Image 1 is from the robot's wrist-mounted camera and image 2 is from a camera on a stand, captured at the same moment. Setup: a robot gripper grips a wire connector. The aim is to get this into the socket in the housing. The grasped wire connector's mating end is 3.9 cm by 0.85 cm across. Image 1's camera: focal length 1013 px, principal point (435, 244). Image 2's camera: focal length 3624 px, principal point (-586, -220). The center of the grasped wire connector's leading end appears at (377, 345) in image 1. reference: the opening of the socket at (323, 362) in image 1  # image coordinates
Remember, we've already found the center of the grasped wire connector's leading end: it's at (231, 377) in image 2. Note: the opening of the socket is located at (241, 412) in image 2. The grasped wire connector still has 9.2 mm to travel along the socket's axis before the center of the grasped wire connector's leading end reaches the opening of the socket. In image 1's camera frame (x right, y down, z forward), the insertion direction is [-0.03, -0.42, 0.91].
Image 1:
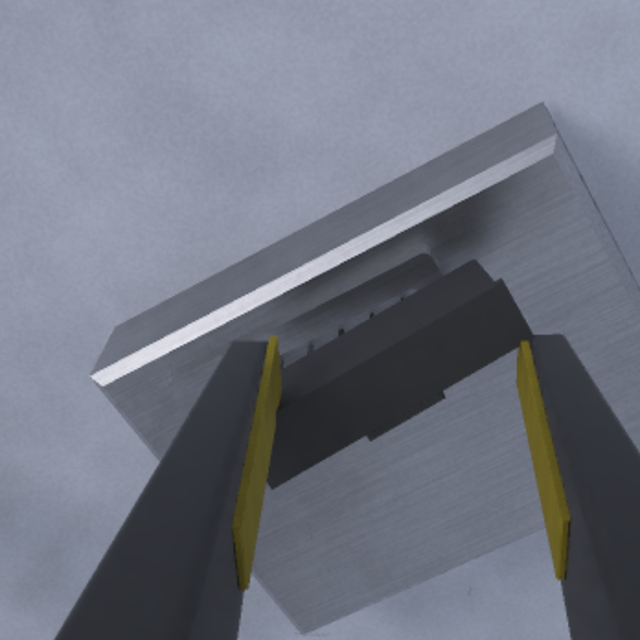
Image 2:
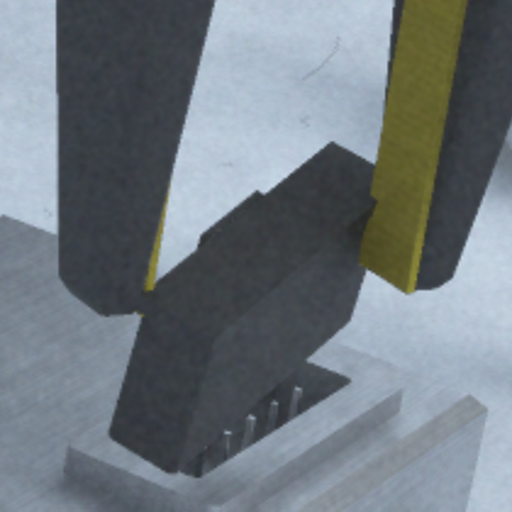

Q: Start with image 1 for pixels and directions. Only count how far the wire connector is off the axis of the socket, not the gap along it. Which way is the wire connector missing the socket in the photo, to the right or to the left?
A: It's missing it to the right.

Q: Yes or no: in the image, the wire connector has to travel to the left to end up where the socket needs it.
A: Yes

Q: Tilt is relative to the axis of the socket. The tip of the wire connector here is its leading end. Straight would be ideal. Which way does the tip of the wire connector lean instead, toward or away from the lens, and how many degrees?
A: Away from the lens, 15°

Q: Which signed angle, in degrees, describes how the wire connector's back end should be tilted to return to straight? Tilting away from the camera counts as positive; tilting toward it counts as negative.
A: +15°

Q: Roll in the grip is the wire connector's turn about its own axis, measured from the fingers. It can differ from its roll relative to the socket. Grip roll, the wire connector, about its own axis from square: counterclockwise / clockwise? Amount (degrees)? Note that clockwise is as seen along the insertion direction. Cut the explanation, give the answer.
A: 29° counterclockwise

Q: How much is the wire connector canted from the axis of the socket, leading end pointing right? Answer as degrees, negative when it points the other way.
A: -4

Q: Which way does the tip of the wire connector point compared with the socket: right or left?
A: Left

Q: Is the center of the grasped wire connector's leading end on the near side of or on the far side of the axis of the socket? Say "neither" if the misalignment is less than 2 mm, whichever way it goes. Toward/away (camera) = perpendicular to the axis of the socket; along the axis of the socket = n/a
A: Near side

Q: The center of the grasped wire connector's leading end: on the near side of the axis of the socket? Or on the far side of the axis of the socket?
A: Near side
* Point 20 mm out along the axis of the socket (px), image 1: (313, 434)
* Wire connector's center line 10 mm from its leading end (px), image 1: (381, 364)
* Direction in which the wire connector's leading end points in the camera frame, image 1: [-0.12, -0.18, 0.98]
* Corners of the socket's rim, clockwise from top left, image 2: (121, 448), (282, 351), (355, 379), (197, 479)
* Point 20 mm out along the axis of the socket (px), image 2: (274, 250)
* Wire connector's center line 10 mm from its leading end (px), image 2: (253, 306)
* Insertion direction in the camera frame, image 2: [-0.12, 0.95, 0.28]
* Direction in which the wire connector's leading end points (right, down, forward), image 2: [-0.12, 0.85, 0.52]
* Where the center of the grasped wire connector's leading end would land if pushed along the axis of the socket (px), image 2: (216, 453)
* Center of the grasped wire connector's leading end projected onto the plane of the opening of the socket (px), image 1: (378, 315)
